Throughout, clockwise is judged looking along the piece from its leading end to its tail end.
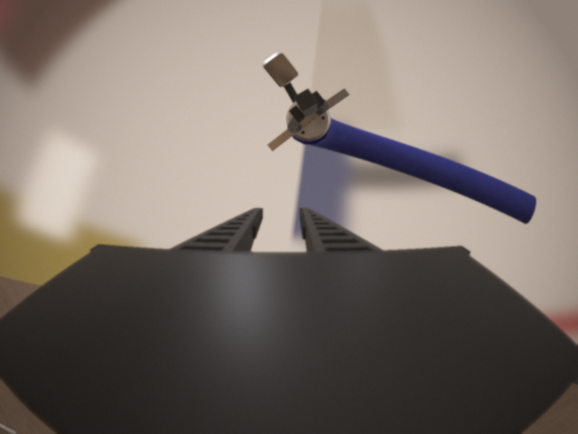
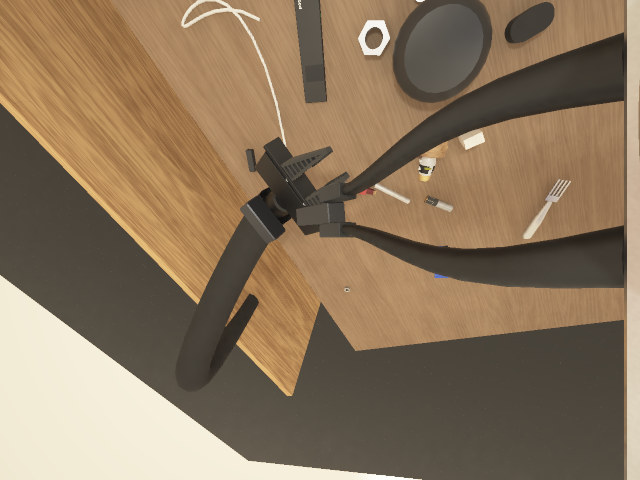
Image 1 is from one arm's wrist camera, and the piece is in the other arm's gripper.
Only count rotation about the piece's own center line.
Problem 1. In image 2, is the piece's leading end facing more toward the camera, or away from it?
Away
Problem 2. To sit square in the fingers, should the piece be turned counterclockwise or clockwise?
Counterclockwise
